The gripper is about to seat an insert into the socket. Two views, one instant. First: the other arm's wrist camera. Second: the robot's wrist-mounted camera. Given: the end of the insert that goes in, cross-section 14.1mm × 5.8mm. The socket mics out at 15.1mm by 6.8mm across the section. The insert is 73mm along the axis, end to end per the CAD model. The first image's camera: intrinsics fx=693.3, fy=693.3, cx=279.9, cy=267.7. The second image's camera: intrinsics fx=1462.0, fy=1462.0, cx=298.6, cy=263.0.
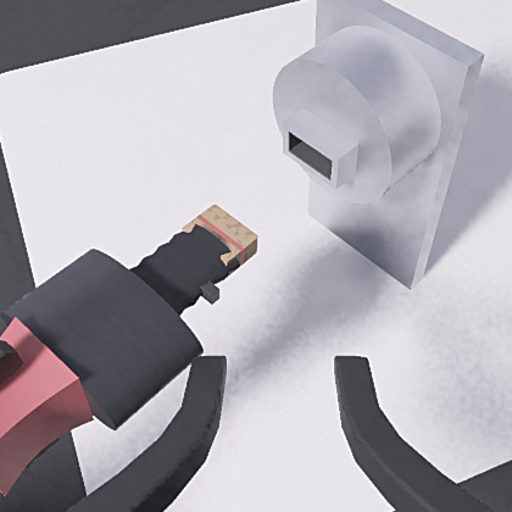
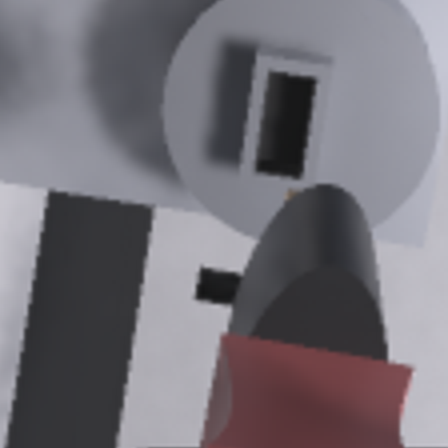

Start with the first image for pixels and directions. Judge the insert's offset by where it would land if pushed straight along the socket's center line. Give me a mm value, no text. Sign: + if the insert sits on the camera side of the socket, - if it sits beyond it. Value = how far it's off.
7.6

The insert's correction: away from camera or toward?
Away from the camera.

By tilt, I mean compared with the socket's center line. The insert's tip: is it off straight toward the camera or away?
Away, by 4°.

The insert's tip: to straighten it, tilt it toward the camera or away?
Toward, by 4°.

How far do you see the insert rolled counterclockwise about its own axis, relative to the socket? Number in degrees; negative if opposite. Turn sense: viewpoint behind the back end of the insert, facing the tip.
-3
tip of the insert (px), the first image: (236, 227)
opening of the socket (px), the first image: (309, 155)
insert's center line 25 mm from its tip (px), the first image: (156, 290)
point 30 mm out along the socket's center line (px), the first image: (224, 218)
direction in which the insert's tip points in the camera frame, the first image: [0.66, -0.58, 0.48]
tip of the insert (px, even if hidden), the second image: (299, 241)
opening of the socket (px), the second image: (285, 125)
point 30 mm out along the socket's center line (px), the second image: (274, 179)
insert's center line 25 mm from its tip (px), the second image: (299, 322)
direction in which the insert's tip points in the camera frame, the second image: [0.00, -0.38, 0.93]
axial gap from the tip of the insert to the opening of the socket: 32.2 mm
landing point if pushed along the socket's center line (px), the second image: (307, 176)
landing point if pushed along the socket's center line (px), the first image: (330, 157)

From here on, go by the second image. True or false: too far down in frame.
True
